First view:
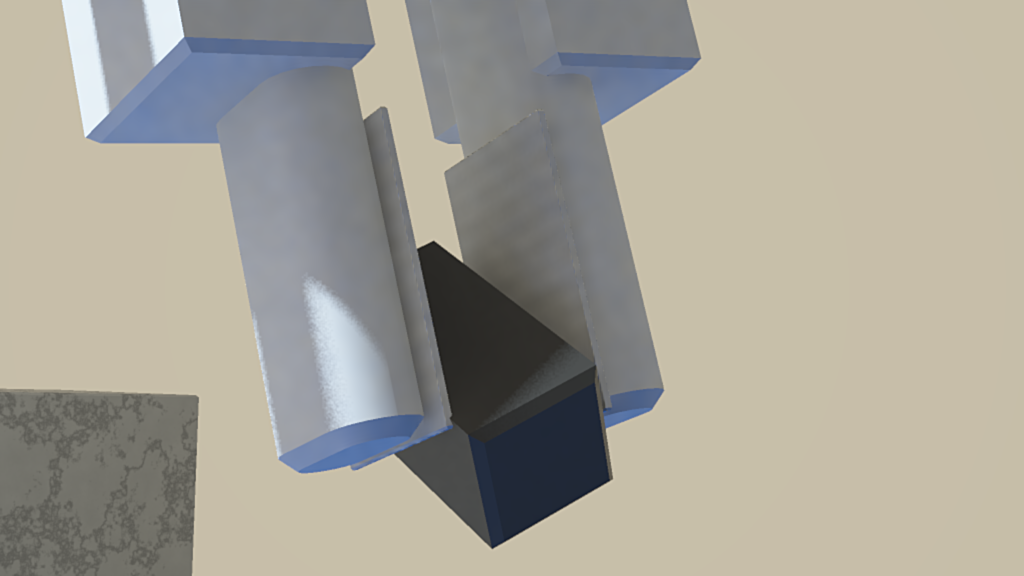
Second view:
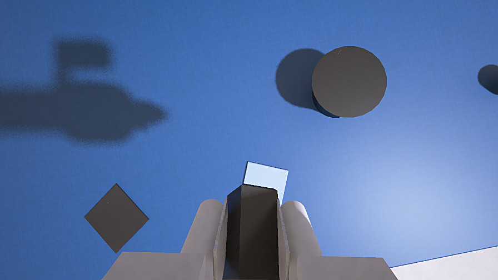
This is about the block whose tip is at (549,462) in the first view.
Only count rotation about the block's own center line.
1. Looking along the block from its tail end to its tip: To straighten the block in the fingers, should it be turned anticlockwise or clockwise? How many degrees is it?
25 degrees anticlockwise
